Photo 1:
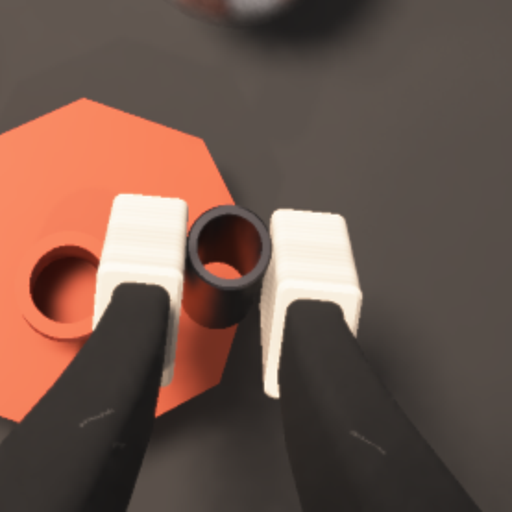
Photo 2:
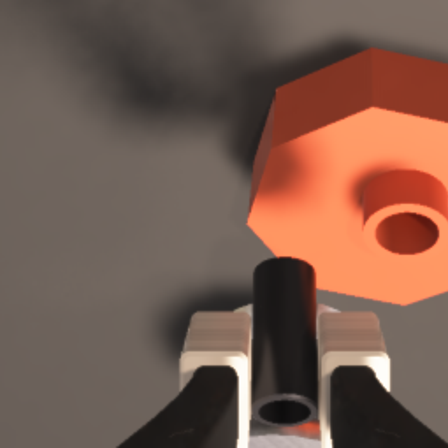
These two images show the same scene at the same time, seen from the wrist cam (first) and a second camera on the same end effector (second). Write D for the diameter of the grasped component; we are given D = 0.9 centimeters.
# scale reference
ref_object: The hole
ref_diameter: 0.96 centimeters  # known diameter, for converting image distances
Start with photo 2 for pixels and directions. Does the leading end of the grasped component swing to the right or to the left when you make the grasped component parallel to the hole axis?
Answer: Right

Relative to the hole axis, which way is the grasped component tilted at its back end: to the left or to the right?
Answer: Right

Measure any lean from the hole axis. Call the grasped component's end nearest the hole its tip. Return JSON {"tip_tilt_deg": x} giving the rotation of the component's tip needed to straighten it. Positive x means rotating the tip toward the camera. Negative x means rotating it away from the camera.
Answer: {"tip_tilt_deg": -7}

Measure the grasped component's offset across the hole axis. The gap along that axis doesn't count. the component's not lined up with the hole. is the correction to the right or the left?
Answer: to the right

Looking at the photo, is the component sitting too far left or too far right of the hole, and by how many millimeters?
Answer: Too far left, 18 mm

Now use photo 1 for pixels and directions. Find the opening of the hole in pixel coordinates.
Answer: [68, 283]

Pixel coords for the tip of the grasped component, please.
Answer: [216, 291]

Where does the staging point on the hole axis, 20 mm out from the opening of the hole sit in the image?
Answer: [65, 262]

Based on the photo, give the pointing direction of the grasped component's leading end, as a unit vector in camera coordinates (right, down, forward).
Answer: [-0.08, 0.45, 0.89]

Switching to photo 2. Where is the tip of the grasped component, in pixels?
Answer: [284, 274]

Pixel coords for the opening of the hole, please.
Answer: [407, 233]

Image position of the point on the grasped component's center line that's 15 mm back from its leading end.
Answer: [284, 372]

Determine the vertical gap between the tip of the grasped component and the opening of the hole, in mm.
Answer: 8

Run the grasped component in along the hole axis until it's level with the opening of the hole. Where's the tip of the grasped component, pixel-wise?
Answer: [287, 228]

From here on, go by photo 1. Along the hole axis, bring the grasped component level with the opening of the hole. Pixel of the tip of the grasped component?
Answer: [209, 298]

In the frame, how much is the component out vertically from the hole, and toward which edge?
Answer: 2 mm, toward the bottom edge

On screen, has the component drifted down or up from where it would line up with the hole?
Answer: Down
